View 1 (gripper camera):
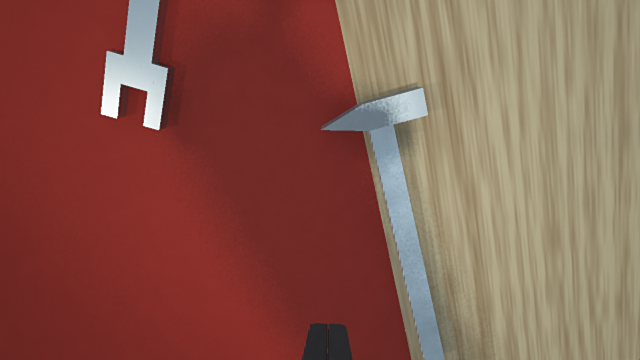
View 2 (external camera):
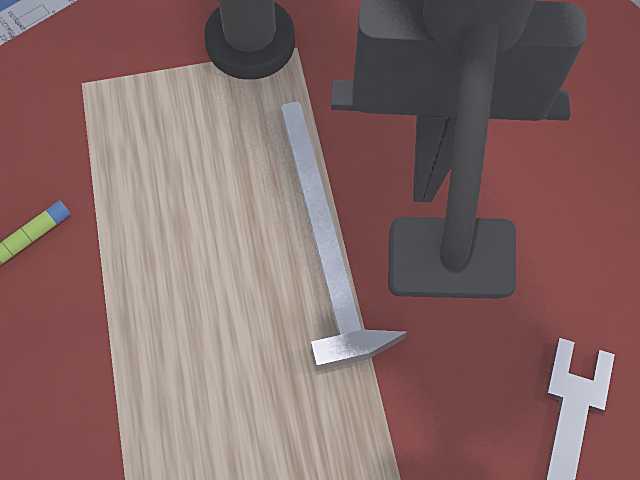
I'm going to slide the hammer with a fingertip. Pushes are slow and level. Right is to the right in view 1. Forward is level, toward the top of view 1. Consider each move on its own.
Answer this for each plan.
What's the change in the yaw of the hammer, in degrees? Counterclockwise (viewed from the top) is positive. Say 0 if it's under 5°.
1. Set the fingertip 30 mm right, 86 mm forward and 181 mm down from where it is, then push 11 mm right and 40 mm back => 0
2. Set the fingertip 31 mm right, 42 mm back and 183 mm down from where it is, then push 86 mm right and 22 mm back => 27
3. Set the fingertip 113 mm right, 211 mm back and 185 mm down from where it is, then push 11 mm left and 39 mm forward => 0
